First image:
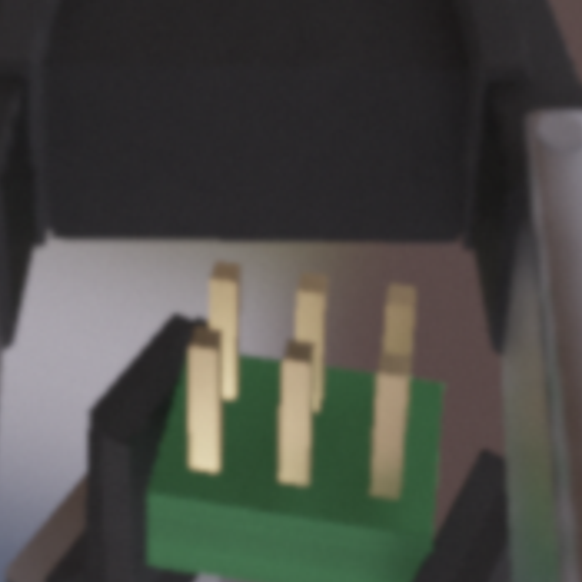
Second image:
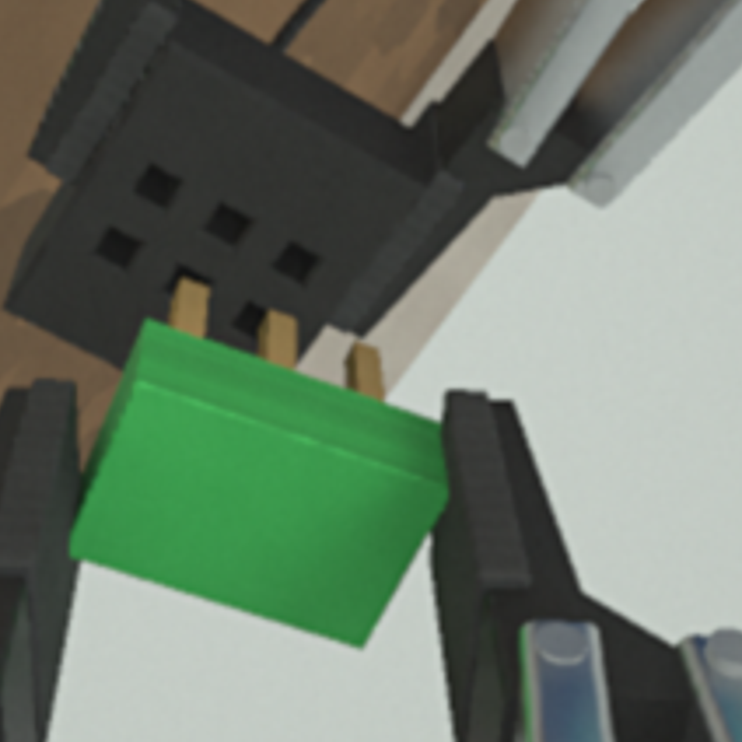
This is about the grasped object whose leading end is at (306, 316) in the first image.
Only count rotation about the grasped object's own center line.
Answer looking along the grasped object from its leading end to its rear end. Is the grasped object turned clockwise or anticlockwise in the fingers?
anticlockwise
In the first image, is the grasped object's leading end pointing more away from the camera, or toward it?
toward
